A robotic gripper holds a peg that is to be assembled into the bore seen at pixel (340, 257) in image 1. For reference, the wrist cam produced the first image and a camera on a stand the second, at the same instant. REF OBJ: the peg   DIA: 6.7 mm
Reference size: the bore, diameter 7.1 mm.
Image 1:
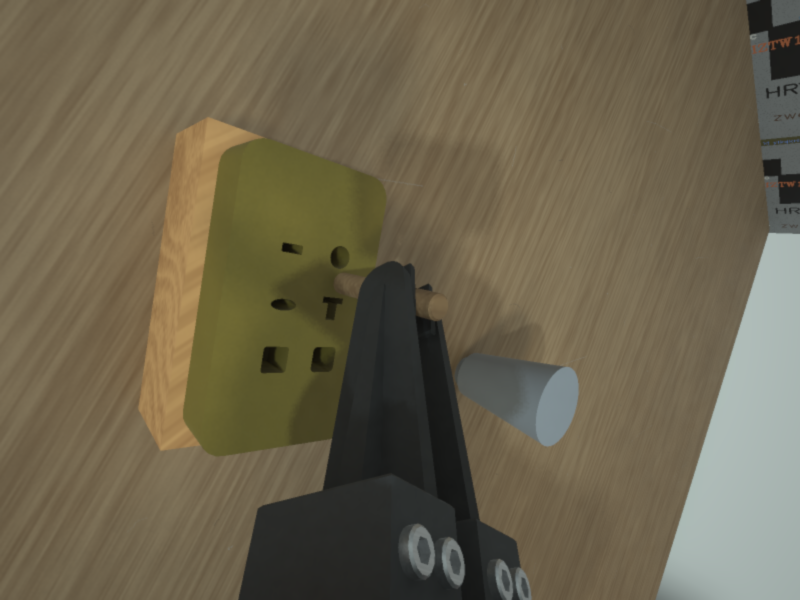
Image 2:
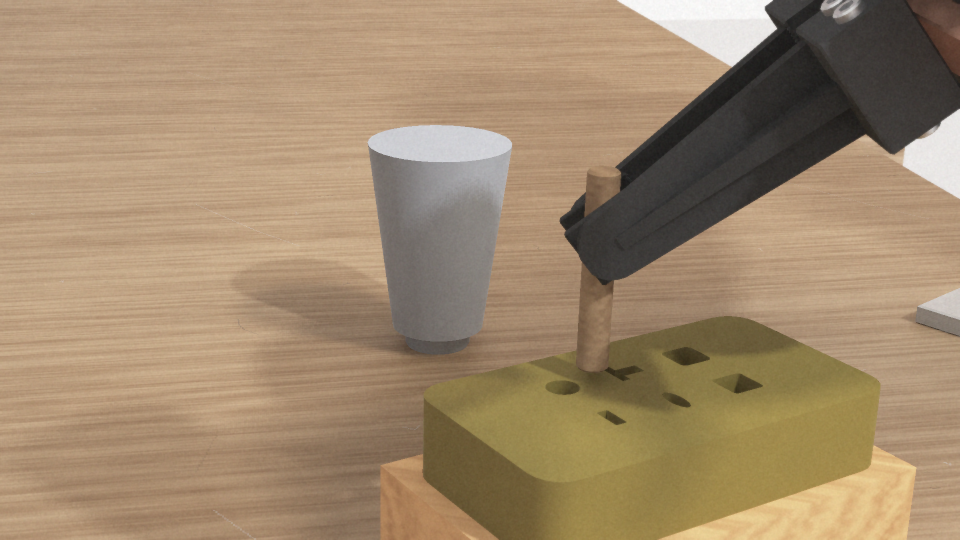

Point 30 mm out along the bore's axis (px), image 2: [568, 247]
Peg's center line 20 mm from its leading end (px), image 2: [597, 276]

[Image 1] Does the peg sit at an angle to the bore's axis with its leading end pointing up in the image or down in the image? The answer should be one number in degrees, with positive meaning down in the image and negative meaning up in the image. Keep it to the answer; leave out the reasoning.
0
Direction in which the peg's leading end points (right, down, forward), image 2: [-0.03, 0.94, 0.34]

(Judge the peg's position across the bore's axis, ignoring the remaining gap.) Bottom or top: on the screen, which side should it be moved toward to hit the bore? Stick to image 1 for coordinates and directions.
top

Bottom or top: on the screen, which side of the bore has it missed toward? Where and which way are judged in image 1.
bottom
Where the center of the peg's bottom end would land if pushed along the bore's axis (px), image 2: [591, 378]
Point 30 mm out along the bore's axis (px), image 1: [403, 267]
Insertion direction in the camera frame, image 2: [-0.02, 0.94, 0.34]
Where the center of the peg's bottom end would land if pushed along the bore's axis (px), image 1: [337, 282]
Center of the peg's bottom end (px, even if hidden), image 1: [341, 283]
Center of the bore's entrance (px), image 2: [562, 387]
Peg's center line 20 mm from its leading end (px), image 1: [381, 293]
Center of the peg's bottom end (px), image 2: [591, 367]

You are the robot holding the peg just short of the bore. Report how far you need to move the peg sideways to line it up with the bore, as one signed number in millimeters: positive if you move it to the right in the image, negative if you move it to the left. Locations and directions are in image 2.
-5.8 mm

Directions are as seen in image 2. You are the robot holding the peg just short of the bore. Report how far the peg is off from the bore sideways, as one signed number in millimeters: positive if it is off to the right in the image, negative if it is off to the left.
+5.8 mm

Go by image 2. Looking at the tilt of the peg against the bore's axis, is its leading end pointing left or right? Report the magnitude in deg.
1 deg left
